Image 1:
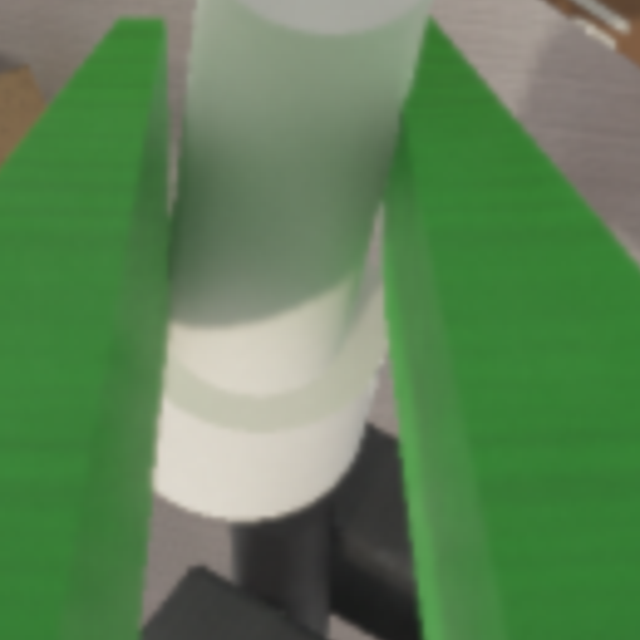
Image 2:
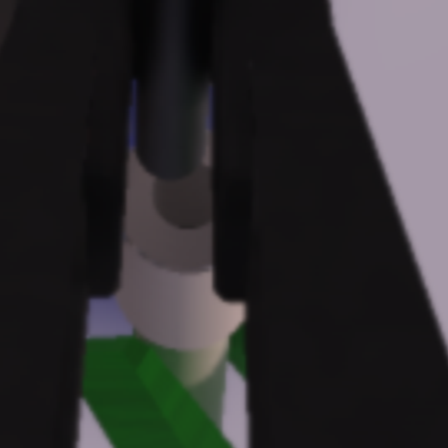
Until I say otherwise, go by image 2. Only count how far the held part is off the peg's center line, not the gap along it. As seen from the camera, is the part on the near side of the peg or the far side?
far

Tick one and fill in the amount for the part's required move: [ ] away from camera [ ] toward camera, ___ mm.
Toward camera, 1.9 mm

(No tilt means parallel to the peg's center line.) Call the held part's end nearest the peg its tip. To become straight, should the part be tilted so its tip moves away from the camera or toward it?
It should be tilted so its tip moves toward the camera.

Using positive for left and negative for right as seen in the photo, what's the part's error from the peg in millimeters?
-1.9 mm
